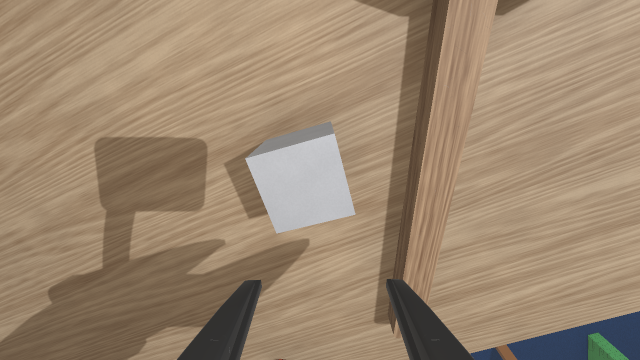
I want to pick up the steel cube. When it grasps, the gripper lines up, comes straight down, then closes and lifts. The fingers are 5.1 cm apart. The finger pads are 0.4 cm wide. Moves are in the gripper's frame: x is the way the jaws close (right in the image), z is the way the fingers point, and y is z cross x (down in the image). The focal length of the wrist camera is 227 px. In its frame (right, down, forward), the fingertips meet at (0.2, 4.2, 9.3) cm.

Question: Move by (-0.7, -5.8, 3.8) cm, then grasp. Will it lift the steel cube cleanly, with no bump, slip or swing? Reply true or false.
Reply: false
